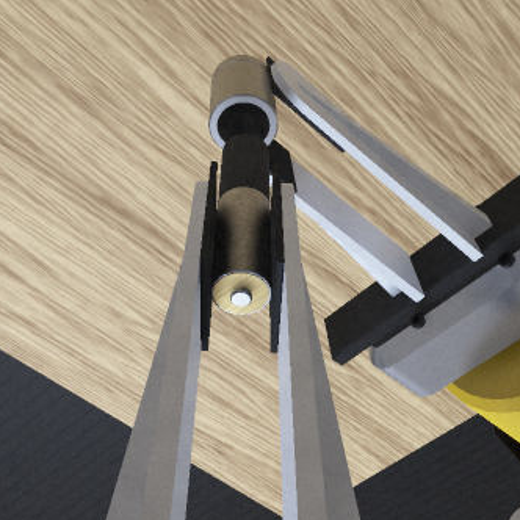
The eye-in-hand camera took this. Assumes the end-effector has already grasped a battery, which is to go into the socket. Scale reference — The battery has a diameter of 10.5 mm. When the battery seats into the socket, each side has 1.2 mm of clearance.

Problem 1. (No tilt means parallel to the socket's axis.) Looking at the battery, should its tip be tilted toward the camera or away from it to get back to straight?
away
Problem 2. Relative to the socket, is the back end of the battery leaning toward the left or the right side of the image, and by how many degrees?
Toward the left side, 2 degrees
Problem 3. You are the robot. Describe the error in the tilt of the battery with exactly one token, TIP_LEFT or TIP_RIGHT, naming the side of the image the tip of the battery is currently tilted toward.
TIP_RIGHT
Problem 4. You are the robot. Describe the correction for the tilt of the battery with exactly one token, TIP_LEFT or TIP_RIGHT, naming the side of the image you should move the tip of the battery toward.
TIP_LEFT
